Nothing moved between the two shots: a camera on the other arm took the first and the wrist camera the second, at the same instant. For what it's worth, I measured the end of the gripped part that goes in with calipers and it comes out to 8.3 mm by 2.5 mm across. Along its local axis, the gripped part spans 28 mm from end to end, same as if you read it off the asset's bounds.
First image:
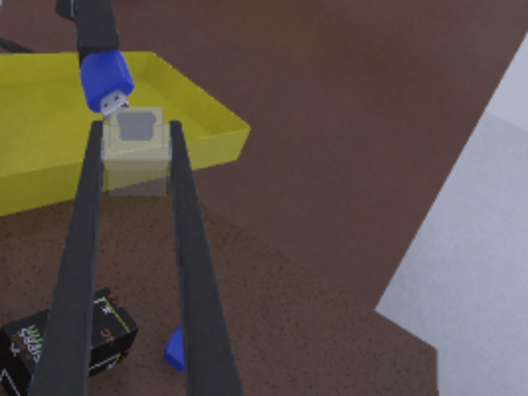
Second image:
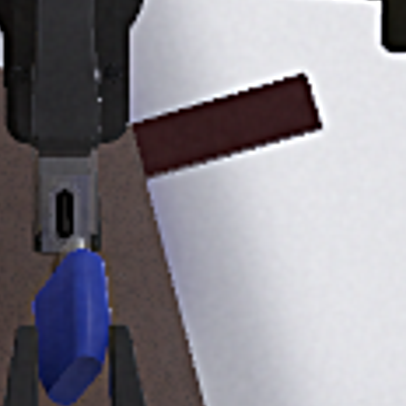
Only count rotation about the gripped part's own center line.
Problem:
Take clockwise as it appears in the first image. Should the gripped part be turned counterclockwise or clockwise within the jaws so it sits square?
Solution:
Clockwise
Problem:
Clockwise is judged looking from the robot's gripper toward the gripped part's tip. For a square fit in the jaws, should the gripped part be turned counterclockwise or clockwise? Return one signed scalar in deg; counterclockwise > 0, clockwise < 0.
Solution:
32.0
